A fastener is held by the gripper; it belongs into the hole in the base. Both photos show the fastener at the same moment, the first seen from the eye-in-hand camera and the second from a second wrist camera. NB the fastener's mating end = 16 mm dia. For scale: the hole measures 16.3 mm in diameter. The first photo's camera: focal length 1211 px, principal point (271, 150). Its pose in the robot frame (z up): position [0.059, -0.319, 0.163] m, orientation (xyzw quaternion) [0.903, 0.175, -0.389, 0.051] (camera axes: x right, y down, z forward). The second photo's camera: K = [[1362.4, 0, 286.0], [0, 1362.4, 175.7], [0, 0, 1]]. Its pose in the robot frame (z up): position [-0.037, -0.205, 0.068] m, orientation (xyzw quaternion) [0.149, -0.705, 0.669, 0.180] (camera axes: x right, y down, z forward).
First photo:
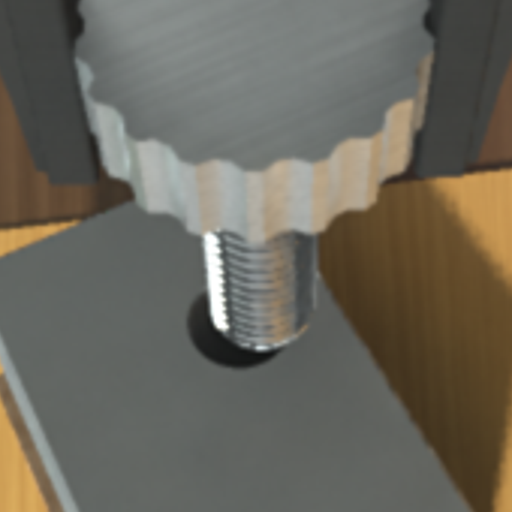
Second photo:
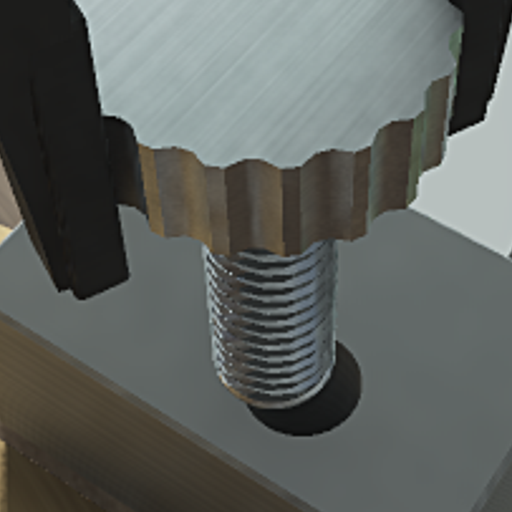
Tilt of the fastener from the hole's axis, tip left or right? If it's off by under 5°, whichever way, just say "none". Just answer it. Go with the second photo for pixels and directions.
none
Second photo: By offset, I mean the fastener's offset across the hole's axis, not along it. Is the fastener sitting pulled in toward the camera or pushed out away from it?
Pulled in toward the camera, 1 mm.
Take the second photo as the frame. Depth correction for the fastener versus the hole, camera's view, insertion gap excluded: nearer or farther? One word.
farther
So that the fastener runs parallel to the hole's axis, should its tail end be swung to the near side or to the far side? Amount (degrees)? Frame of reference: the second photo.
near side, 1°
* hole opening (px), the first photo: (240, 320)
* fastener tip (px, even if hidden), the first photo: (262, 303)
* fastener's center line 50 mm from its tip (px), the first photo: (256, 91)
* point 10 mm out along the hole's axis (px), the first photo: (238, 286)
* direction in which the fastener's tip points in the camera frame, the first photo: [0.01, 0.59, 0.81]
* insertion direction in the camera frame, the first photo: [0.00, 0.60, 0.80]
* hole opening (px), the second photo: (301, 382)
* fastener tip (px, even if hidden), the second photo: (274, 359)
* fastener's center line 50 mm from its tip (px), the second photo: (264, 97)
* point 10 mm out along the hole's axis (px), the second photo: (301, 343)
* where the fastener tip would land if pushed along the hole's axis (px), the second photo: (275, 386)
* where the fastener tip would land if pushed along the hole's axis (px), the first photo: (263, 326)
